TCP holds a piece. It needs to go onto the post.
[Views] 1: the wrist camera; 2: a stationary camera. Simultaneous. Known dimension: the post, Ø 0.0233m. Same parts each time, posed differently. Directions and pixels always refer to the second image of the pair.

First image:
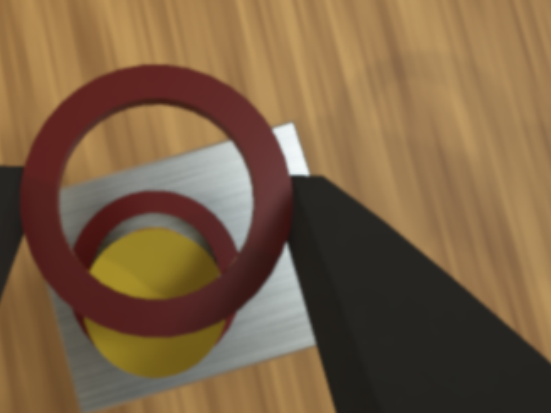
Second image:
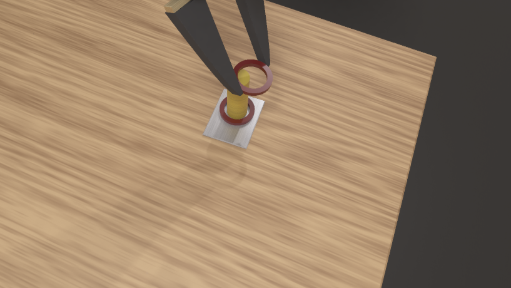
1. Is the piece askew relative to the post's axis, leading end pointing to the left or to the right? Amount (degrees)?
4.1 degrees left
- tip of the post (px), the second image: [238, 77]
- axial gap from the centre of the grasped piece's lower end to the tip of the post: 10 mm

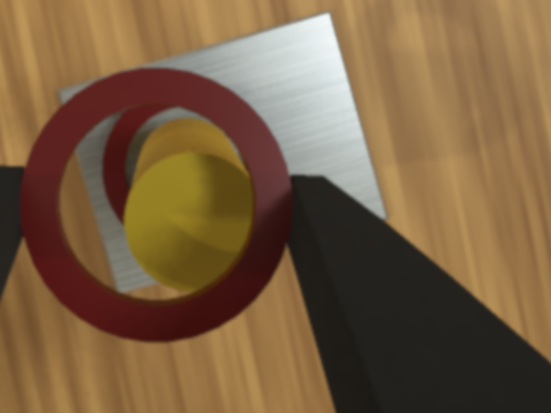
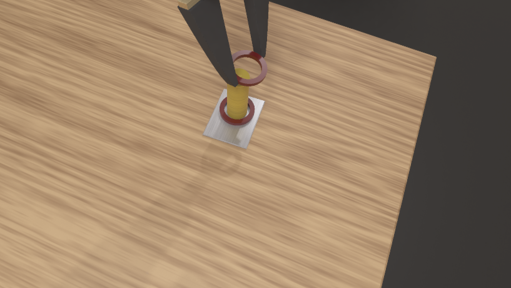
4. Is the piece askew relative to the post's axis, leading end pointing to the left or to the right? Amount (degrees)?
6.0 degrees left
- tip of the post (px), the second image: [238, 77]
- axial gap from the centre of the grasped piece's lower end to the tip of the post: 10 mm

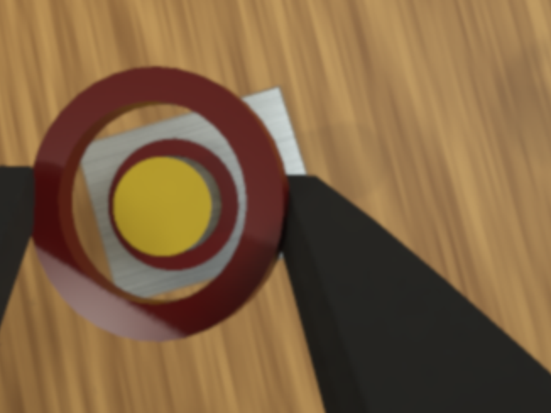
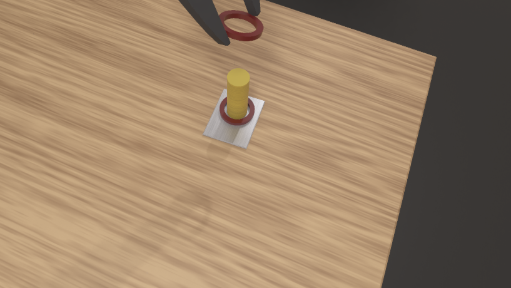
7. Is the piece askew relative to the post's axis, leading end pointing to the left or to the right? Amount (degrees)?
9.3 degrees left
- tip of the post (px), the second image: [238, 77]
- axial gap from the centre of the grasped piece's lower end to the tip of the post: 73 mm
